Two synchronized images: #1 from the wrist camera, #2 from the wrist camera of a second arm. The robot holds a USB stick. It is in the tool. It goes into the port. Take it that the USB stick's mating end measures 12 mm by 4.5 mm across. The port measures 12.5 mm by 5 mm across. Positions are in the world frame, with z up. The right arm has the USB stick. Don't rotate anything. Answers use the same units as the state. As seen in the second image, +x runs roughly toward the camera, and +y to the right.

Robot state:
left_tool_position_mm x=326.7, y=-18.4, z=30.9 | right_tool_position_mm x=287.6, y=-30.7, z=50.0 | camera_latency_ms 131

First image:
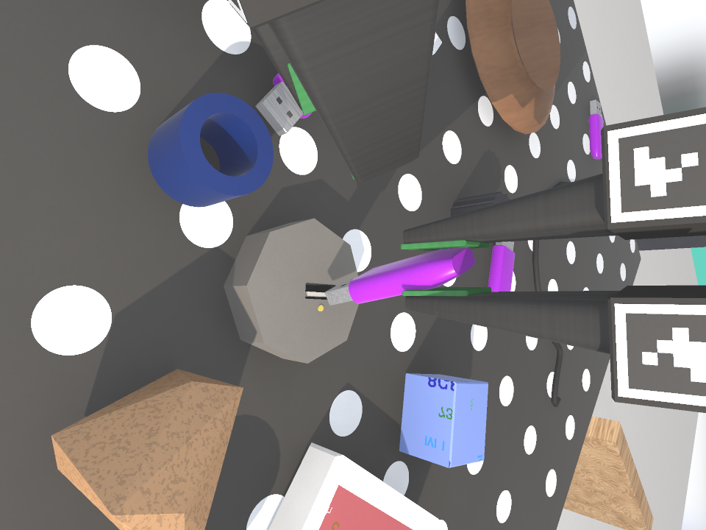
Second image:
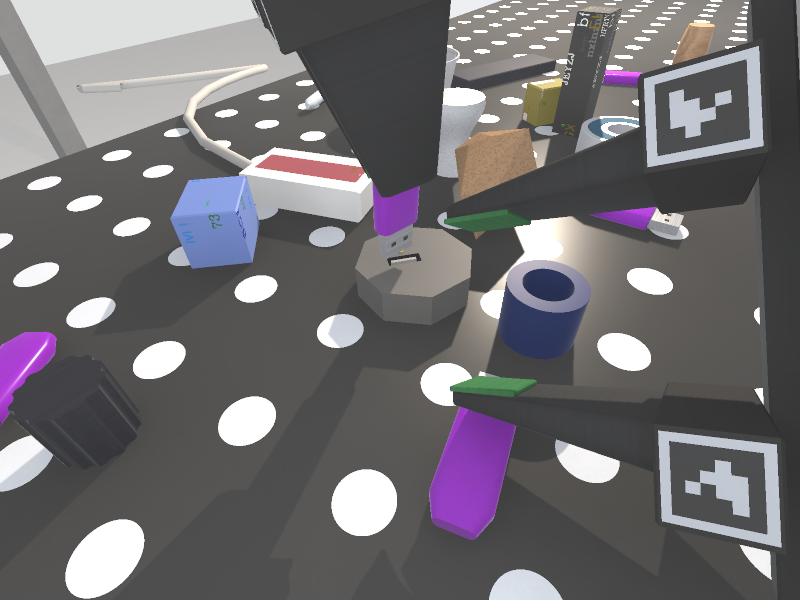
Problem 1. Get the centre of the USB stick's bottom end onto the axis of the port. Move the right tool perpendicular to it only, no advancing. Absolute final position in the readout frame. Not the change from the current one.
x=287.2, y=-27.6, z=50.0
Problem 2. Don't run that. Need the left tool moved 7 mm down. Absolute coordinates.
x=326.7, y=-18.4, z=23.9
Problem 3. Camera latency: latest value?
131 ms
